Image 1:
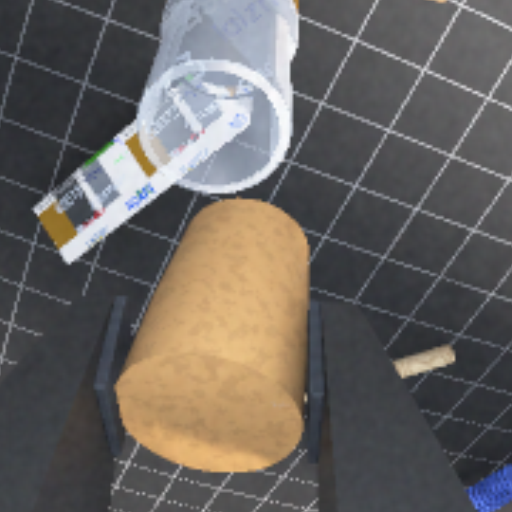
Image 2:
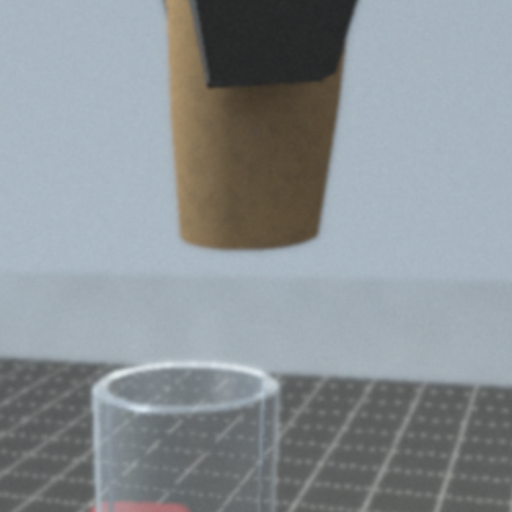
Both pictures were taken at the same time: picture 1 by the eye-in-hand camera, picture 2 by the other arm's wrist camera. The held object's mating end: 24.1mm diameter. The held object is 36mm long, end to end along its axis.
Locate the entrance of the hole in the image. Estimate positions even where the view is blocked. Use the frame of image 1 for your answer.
(213,130)
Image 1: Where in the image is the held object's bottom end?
(246,249)
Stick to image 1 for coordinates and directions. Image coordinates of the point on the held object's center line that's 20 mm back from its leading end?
(226,333)
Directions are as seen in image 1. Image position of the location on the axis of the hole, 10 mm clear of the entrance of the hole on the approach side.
(208,160)
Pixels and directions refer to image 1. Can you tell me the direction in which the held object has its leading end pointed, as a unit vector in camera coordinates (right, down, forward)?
[0.11, -0.51, 0.85]
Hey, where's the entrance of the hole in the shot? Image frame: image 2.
(185,384)
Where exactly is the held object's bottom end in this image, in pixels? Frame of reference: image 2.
(248,233)
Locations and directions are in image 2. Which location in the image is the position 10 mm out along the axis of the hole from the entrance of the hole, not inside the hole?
(185,321)
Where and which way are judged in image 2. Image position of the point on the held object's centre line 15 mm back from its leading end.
(252,131)
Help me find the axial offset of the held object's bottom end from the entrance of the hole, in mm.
21.6
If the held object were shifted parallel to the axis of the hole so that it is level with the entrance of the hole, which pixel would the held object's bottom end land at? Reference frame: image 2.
(244,370)
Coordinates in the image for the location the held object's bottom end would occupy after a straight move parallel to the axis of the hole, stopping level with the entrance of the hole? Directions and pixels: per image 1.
(251,177)
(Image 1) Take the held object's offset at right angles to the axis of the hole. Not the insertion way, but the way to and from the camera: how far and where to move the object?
9.4 mm closer to the camera
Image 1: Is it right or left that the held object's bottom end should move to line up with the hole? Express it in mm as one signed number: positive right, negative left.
-8.2
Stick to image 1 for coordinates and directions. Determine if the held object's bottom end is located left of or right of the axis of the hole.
right
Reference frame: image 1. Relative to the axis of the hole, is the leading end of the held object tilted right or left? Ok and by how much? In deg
6 deg right
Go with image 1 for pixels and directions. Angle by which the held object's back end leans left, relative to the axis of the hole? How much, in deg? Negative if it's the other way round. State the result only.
6
